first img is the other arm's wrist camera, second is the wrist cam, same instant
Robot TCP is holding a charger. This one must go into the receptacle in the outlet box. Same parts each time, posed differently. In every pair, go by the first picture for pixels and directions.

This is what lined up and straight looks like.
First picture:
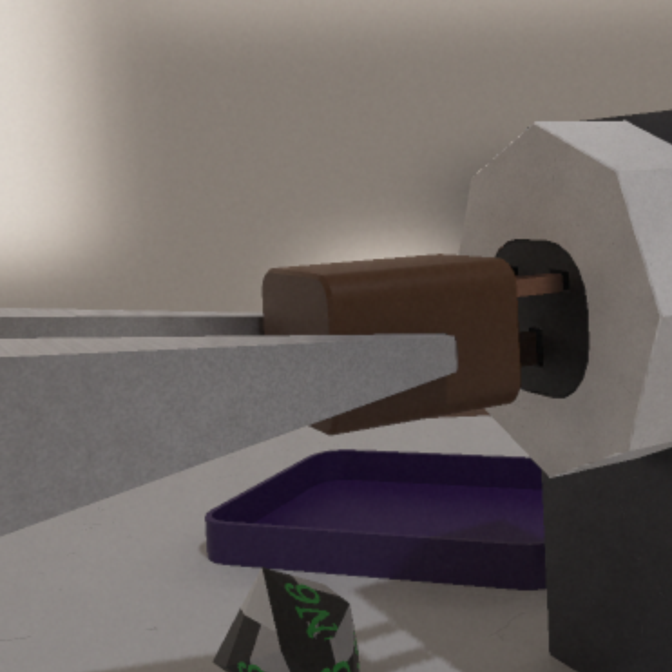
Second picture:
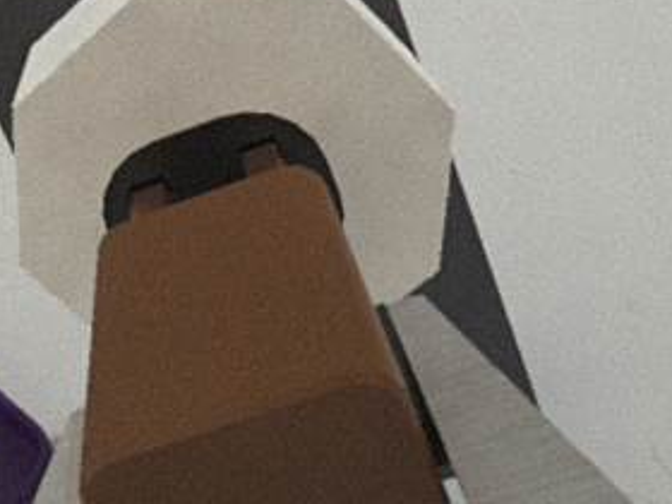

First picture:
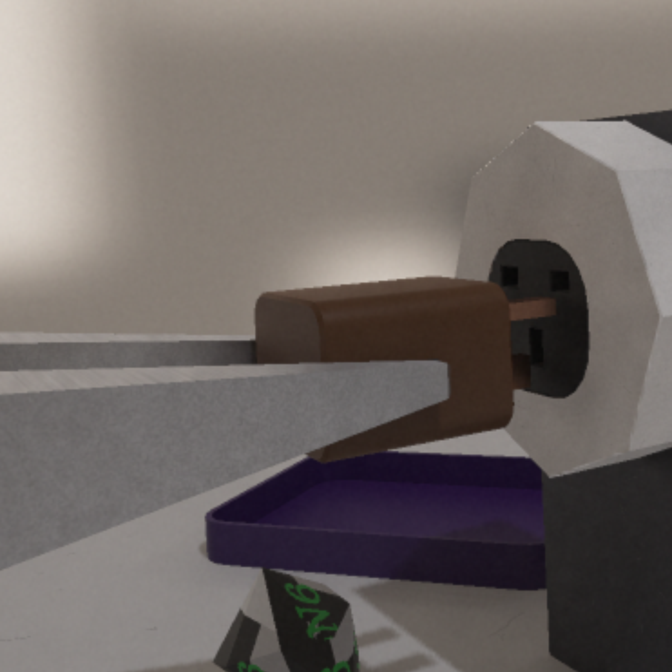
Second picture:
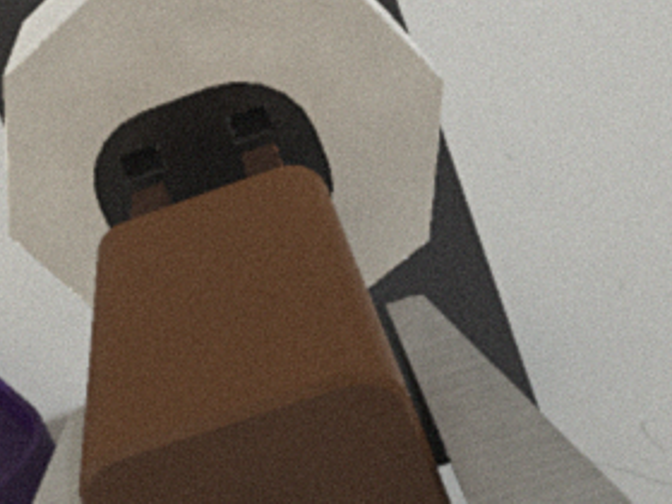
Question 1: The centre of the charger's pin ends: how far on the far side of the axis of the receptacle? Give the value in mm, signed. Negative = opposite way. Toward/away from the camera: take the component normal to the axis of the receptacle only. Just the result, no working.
1.1
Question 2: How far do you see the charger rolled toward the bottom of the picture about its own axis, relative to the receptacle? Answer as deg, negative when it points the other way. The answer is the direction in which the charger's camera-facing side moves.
0
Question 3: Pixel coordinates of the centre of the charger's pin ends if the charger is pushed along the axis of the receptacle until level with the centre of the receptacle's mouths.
(535, 338)
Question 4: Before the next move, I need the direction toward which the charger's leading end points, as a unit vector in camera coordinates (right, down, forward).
[0.85, -0.06, 0.52]

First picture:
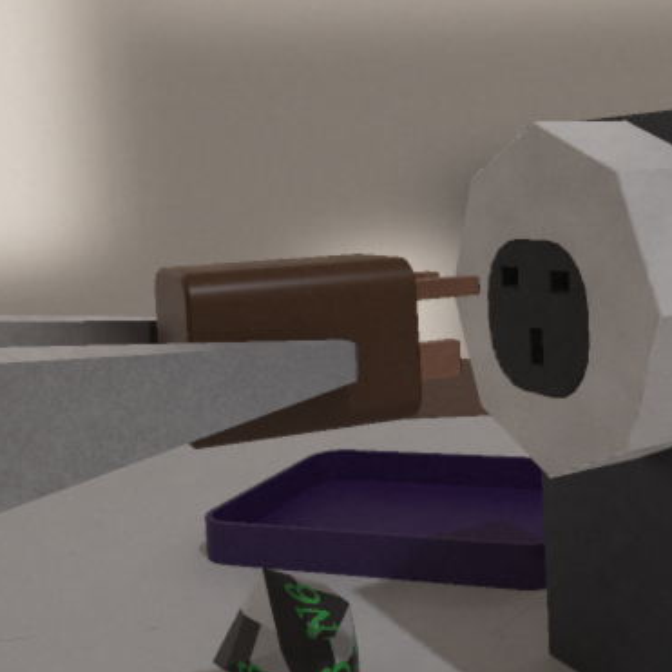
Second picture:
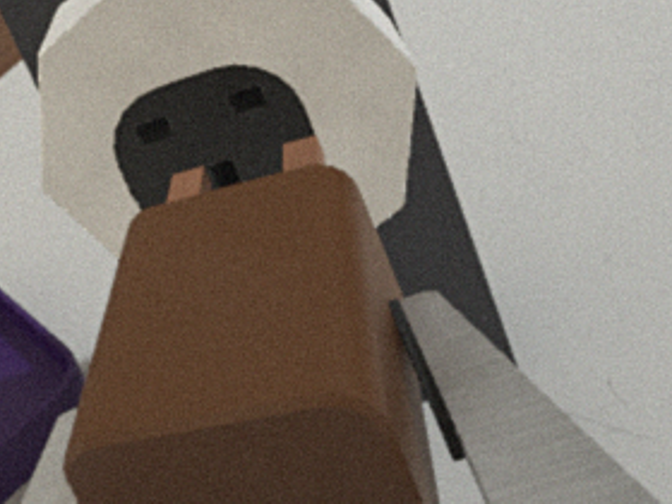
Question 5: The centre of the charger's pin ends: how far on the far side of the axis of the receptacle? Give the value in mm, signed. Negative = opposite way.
-10.5
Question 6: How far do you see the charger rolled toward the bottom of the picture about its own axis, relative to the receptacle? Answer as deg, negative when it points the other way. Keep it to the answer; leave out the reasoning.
-1
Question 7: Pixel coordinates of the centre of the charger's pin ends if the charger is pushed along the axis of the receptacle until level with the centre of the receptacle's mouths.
(558, 310)
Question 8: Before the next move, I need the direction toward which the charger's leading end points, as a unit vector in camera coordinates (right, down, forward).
[0.90, -0.06, 0.43]
